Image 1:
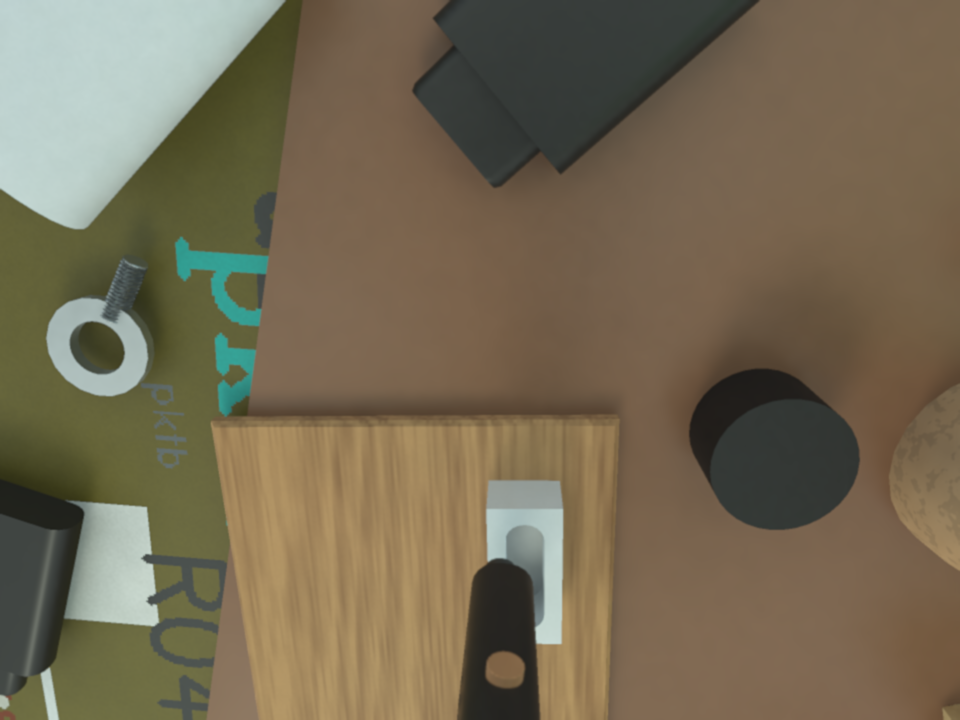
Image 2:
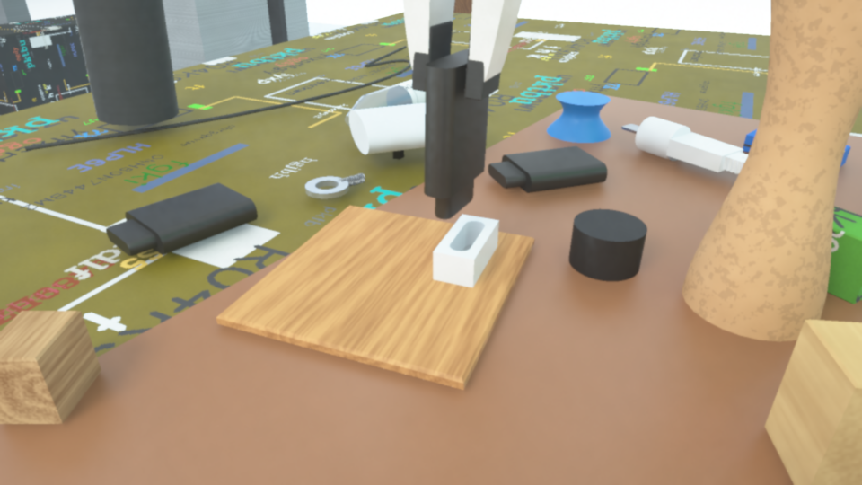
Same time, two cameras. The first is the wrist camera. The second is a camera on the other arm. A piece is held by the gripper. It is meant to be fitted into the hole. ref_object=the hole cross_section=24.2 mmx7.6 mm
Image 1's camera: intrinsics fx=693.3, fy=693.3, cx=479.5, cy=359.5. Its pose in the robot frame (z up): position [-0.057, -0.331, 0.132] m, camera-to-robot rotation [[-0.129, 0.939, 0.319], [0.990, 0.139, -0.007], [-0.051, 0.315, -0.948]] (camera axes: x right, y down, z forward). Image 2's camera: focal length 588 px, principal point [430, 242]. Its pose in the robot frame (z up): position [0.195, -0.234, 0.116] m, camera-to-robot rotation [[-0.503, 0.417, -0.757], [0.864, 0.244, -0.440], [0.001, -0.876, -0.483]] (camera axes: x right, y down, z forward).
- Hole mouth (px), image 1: [525, 578]
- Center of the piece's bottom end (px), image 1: [495, 608]
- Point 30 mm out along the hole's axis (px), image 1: [527, 696]
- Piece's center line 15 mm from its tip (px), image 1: [494, 667]
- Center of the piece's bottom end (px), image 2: [454, 207]
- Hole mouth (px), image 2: [467, 235]
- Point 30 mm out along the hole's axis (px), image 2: [470, 156]
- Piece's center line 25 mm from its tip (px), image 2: [457, 139]
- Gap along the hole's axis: 10.0 mm
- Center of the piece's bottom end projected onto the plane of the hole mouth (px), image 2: [453, 231]
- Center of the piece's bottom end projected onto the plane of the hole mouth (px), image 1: [497, 575]
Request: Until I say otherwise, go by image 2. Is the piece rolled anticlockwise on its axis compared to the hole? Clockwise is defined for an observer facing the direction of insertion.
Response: No
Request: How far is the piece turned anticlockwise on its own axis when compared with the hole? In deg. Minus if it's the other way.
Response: -7.2
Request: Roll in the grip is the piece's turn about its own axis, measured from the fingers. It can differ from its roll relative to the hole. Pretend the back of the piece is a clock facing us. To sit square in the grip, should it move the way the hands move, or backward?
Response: It should move backward, 5.7°.
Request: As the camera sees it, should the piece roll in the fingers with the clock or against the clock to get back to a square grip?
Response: against the clock
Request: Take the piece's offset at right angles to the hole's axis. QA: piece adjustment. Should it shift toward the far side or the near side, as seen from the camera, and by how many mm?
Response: Near side, 2.3 mm
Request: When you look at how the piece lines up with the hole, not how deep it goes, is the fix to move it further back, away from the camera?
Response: No
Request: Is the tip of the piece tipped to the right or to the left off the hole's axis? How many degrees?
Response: Left, 0.9°
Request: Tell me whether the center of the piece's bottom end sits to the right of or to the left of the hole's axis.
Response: Left
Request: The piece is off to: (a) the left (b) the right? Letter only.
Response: a
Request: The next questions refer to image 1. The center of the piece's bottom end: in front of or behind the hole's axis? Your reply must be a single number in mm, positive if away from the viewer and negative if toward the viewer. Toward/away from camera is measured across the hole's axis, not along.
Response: -0.5
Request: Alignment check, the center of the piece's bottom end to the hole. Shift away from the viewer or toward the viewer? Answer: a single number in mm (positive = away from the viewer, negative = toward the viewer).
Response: 0.5
